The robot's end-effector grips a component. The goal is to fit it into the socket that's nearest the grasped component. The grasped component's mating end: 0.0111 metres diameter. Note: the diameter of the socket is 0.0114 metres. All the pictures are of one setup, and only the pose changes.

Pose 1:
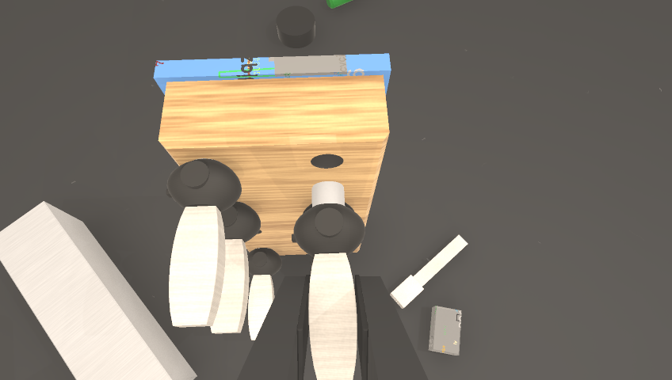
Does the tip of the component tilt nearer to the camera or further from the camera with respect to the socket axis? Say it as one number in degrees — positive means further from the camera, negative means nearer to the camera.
0.1
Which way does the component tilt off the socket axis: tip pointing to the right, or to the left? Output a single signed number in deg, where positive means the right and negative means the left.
0.0
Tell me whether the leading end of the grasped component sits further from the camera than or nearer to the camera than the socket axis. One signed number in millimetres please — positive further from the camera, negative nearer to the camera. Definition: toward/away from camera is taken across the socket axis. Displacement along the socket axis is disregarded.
2.6
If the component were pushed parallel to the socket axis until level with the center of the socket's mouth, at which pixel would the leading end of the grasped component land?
(326,164)
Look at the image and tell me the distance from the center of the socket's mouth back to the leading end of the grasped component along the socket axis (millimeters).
8.5 mm

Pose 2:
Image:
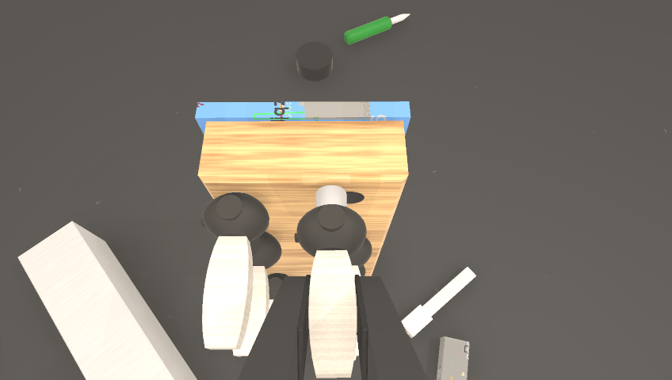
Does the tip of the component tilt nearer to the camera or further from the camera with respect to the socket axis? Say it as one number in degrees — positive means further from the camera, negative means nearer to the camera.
7.9
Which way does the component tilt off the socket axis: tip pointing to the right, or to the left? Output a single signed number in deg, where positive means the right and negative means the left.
-0.7
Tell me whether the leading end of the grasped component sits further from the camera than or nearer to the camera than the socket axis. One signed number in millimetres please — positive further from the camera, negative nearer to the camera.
-6.4
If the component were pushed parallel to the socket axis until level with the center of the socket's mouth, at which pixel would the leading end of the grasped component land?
(331,191)
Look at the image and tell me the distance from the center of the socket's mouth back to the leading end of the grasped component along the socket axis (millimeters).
0.9 mm

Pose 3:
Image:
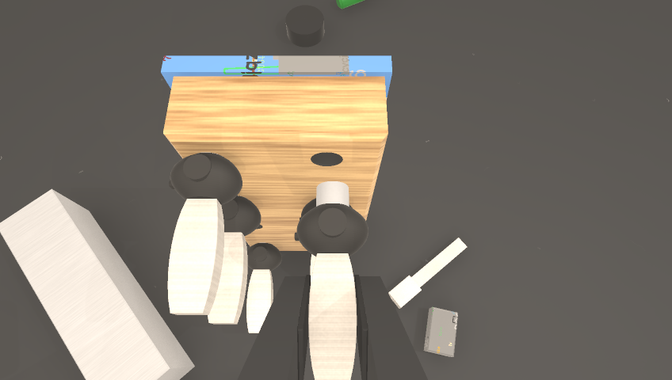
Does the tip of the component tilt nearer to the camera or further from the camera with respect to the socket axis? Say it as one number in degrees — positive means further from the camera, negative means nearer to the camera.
0.0
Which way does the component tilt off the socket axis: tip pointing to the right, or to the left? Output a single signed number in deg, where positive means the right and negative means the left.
0.0
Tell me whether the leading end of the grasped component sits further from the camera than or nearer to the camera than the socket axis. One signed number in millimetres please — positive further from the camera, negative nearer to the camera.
0.1
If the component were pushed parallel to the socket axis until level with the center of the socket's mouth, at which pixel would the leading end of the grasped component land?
(332,159)
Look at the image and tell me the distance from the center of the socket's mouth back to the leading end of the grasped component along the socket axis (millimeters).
10.5 mm

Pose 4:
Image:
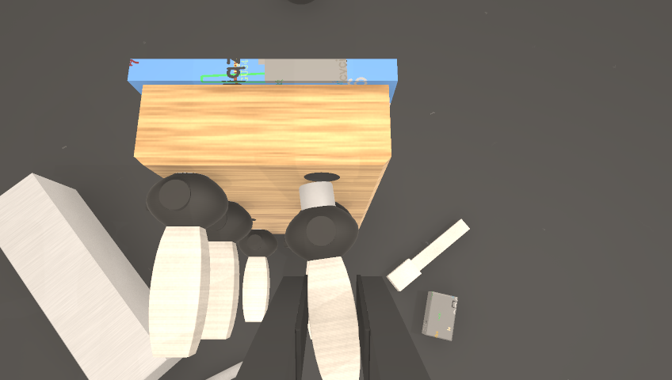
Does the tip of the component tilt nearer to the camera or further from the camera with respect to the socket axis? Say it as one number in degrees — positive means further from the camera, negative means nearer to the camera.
-2.4
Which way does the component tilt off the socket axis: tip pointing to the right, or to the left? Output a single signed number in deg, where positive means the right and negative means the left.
-8.1
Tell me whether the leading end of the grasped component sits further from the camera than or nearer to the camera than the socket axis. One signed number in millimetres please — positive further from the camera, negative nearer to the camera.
5.4
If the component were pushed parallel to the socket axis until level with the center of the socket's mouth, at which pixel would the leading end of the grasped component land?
(315,181)
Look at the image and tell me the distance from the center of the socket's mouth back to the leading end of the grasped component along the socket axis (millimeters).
1.3 mm

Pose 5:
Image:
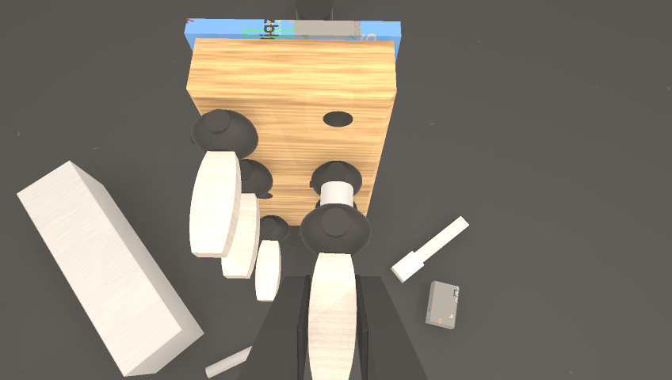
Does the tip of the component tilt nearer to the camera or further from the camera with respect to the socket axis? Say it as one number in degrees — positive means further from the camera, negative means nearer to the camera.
0.0
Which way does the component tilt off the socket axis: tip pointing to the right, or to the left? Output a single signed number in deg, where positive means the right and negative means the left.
1.2
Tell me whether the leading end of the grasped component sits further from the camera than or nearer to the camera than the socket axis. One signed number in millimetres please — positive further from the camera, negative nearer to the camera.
-2.1
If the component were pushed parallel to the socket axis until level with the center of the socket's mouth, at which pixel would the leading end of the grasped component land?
(338,116)
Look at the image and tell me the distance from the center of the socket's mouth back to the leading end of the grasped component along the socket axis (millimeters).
28.3 mm

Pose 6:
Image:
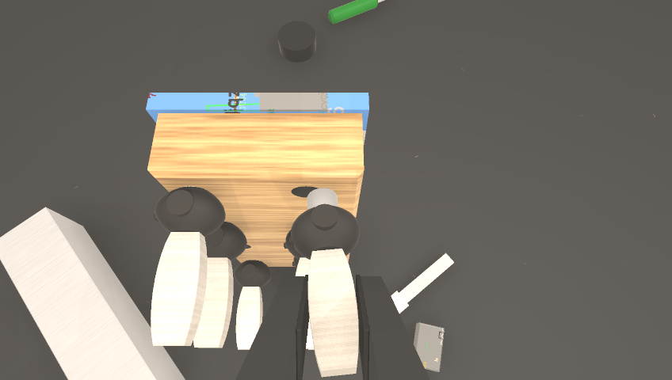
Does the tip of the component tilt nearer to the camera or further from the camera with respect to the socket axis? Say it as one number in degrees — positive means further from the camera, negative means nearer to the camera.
15.9
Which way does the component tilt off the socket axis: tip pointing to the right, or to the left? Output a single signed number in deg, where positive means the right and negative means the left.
-4.6
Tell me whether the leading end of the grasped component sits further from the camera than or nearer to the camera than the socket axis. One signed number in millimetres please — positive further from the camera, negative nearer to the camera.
0.3
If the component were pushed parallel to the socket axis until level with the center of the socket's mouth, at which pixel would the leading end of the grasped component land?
(321,192)
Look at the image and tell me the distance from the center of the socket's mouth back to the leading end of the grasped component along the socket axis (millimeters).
1.6 mm

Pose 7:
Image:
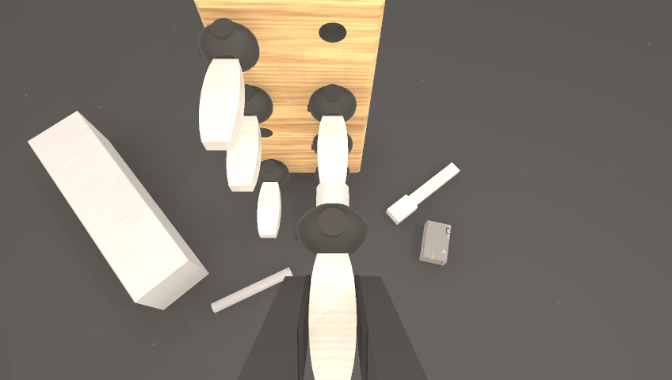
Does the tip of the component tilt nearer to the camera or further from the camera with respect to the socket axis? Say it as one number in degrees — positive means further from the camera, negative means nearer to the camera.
0.0
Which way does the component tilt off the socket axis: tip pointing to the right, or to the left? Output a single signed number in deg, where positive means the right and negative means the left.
0.0
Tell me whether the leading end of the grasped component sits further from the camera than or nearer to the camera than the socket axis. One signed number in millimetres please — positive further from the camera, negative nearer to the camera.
0.0
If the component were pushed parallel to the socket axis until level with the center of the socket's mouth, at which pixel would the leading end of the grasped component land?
(332,32)
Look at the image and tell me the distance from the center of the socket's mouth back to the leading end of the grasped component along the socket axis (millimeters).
68.0 mm

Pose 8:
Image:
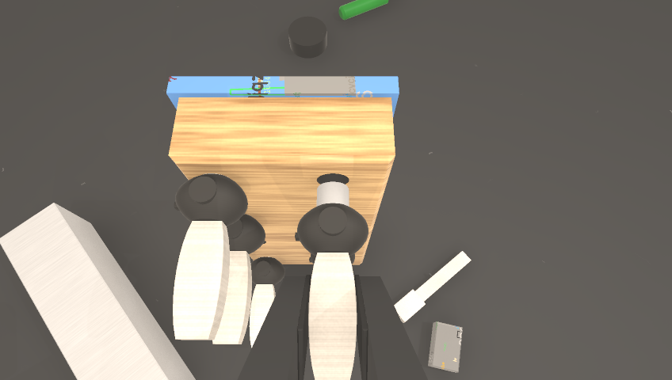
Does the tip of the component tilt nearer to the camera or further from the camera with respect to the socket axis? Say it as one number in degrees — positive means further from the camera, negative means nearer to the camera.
2.1
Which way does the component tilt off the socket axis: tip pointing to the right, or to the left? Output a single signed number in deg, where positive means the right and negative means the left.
0.1
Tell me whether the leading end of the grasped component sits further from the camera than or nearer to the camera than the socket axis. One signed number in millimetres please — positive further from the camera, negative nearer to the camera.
0.0
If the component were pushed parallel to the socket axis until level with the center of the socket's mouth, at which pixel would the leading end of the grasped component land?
(332,180)
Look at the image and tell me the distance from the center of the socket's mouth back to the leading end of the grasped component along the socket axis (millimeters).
3.1 mm
